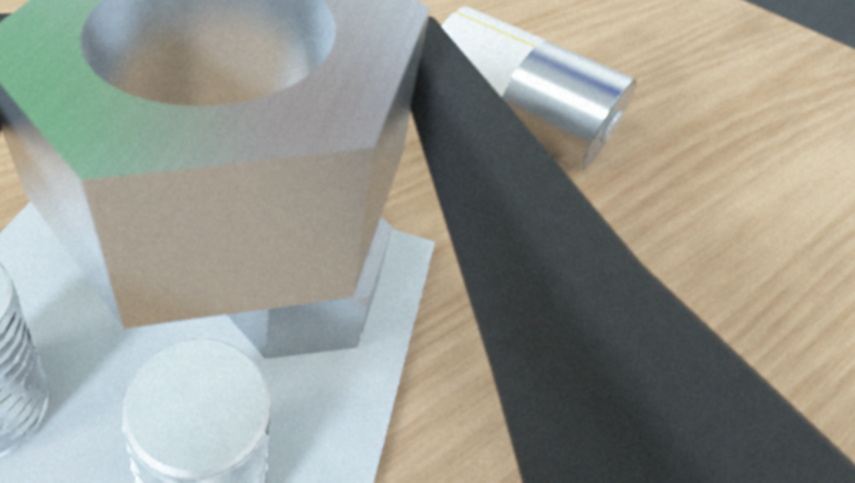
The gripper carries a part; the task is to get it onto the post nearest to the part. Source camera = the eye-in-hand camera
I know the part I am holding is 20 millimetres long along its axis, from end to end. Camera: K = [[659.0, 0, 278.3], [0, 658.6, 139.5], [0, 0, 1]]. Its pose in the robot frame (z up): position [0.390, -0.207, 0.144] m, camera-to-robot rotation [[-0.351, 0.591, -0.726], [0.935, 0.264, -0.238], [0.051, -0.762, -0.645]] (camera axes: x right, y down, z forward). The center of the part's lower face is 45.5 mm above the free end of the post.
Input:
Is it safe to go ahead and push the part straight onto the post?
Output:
No. Swing the part's back end 3° to the right, pivoting on its lower end. Move the part 4.2 mm to the left and 3.3 mm nearer to the camera. Then guide it straight on.

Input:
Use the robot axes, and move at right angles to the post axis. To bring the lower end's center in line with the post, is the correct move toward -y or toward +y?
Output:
-y

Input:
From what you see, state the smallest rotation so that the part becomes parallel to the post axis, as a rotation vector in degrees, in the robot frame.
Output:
[-2, -3, 0]

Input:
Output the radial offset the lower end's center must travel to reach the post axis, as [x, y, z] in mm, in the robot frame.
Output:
[4.9, -2.2, 0.0]

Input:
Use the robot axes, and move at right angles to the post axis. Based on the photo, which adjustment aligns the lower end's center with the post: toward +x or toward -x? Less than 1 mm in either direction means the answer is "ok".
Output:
+x

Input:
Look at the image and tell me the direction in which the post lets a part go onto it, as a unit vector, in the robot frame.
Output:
[0.00, 0.00, -1.00]
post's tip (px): (197, 399)
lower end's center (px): (221, 174)
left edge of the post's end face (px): (126, 405)
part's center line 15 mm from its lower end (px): (213, 71)
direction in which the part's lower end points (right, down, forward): [0.00, 0.74, 0.67]
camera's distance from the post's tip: 11.2 cm
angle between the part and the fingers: 88°
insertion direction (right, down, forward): [-0.05, 0.76, 0.65]
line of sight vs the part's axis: 45°
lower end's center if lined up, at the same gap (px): (185, 195)
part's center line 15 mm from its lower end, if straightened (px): (220, 67)
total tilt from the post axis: 4°
